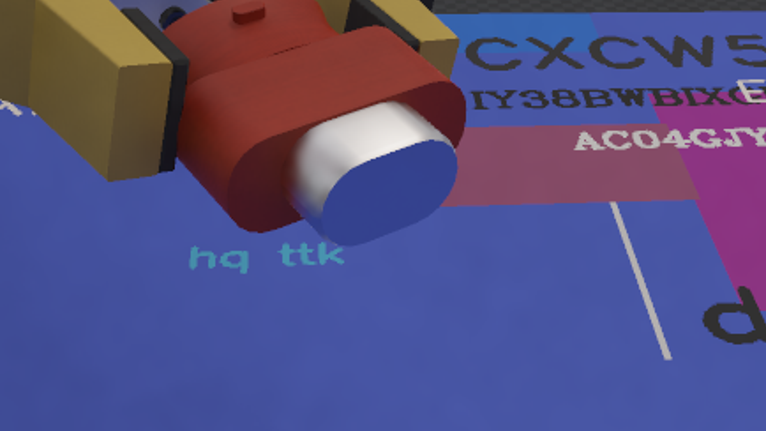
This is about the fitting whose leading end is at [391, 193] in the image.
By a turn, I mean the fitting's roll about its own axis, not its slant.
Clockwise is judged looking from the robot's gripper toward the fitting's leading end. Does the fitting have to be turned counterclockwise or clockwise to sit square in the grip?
counterclockwise
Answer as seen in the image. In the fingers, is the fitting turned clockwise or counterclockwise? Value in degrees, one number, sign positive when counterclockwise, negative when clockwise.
13
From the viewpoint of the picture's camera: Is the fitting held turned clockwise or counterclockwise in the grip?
counterclockwise
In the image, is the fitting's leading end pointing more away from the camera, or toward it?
toward
